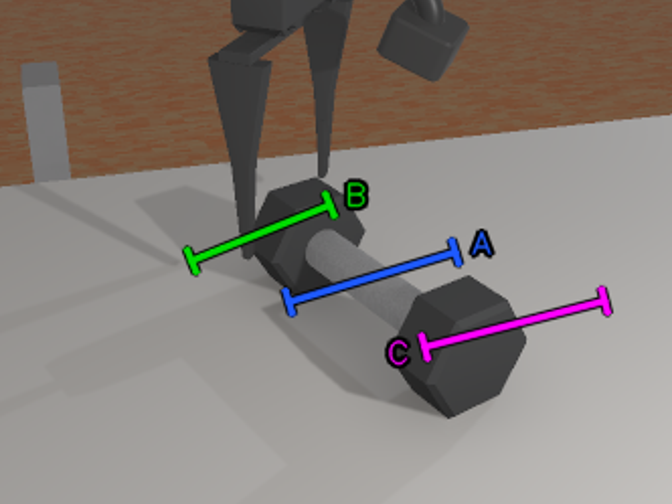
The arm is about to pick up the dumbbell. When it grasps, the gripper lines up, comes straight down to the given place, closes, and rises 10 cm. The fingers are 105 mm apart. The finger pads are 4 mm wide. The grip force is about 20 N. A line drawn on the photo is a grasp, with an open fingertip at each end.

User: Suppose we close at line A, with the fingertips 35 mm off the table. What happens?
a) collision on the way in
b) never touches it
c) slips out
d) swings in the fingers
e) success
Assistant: c
